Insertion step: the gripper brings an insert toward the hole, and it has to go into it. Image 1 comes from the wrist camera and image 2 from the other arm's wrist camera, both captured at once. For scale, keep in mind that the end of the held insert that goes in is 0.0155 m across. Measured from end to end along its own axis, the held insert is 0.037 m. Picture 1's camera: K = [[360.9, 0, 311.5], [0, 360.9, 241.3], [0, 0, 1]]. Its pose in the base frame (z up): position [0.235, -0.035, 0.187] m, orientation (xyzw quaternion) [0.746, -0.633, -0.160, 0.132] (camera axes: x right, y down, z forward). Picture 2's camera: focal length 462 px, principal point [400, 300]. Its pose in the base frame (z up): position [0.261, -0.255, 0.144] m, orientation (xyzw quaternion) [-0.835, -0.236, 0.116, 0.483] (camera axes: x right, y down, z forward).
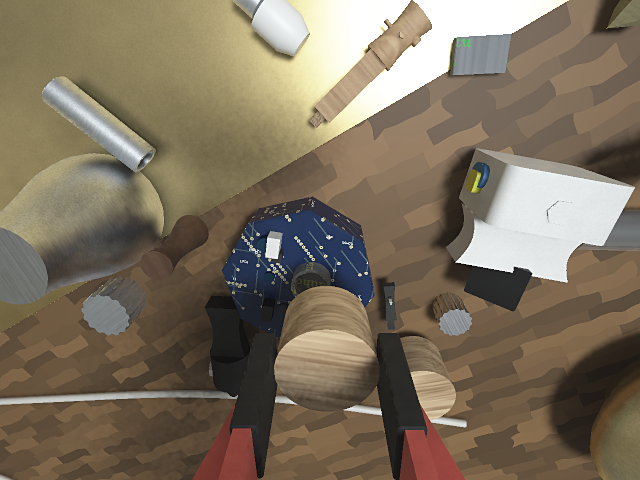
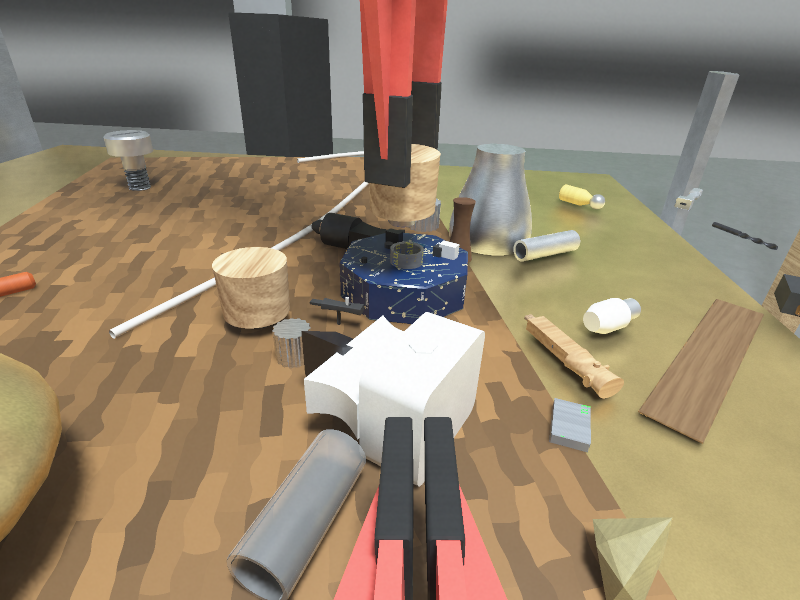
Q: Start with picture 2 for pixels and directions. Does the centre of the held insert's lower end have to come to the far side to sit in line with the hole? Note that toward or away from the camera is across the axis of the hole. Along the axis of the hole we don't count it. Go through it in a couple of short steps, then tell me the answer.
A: Picture 2: tip at [402, 221], hole at [407, 248]
Picture 1: tip at [326, 311], hole at [310, 287]
Let g be the gap along the axis, d the offset away from picture 2's camera, and s the offset to the right in picture 2
s ≈ -3.4 mm
In picture 2 it looks 14.3 mm out along the axis: 0.91 g + 0.41 d = 14.3
In picture 1 it looks 8.3 mm across the axis (right is positive): -0.88 d - 0.47 s = 8.3
Solving: g = 19.1 mm, d = -7.6 mm
Answer: yes
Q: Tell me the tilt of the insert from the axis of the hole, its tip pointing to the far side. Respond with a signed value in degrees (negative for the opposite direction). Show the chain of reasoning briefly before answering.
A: Tip at [402, 221]
10 mm back along its center line: [402, 204]
If it were straight, that would be at [402, 204]
The difference has a component of 0.2 px to the near side
At about 0.61 px/mm, that's 0.2 / 0.61 = 0.3 mm
Its back end leans asin(0.3 / 10) = 2° that way, so its tip points to the far side
Answer: 2
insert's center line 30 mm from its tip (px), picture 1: [326, 358]
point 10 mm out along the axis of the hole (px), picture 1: [308, 298]
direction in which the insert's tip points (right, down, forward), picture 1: [0.03, -0.40, 0.92]
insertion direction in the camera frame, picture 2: [-0.03, 0.86, 0.51]
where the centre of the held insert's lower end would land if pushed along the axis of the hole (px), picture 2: [400, 253]
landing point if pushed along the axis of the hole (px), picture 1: [327, 289]
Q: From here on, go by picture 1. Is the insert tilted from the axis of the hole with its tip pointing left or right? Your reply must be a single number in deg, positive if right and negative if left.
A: -2
